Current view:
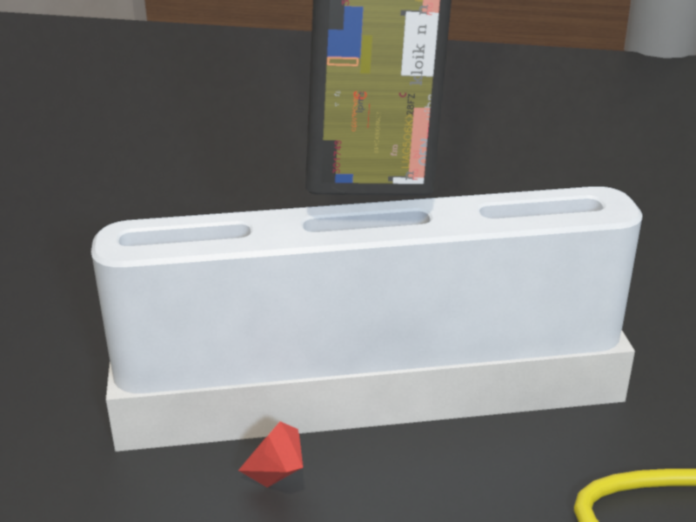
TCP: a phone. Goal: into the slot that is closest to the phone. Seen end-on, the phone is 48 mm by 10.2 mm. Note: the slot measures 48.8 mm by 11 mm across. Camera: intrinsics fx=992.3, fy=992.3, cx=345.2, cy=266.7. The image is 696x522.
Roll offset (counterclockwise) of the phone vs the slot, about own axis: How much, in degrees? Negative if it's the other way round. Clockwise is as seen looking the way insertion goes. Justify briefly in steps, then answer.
Across its tip, its midline runs from (308, 190) to (429, 192)
Matched to the slot, that would run from (308, 191) to (429, 191)
So it's rolled about 0°
Answer: 0
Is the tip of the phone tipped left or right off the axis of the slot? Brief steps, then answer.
Tip at (369, 191)
50 mm back along its center line: (378, 56)
If it were straight, that would be at (370, 63)
The difference has a component of 8.1 px right
At about 2.87 px/mm, that's 8.1 / 2.87 = 2.8 mm
Its upper end leans asin(2.8 / 50) = 3° that way, so its tip points left
Answer: left
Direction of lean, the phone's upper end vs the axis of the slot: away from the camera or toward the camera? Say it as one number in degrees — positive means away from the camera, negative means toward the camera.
+10
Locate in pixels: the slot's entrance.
(366, 219)
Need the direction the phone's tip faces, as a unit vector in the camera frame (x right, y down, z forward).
[-0.06, 0.92, 0.39]
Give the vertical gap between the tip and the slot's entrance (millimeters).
13.0 mm
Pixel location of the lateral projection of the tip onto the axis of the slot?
(367, 189)
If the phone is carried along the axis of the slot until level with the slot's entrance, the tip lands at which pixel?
(369, 221)
